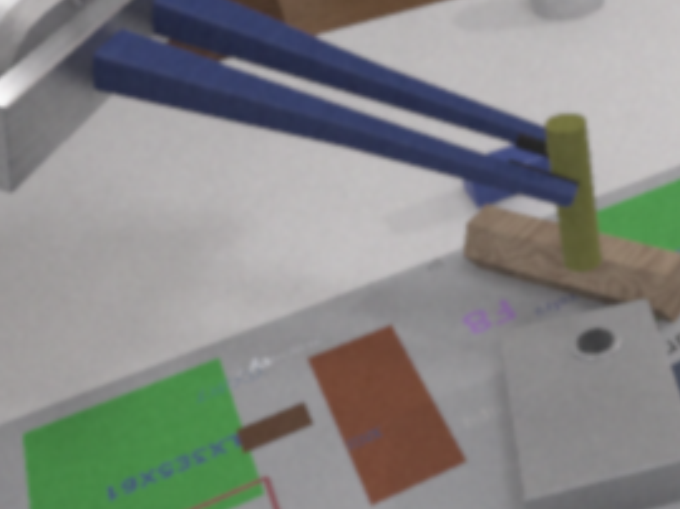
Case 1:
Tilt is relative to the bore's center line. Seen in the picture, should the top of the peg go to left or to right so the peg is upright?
left
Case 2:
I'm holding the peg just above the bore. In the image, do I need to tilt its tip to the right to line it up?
Yes
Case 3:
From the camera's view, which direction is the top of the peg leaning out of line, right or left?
Right
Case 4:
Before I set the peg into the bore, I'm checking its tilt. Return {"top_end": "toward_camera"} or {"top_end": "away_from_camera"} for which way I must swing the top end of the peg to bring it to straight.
{"top_end": "toward_camera"}
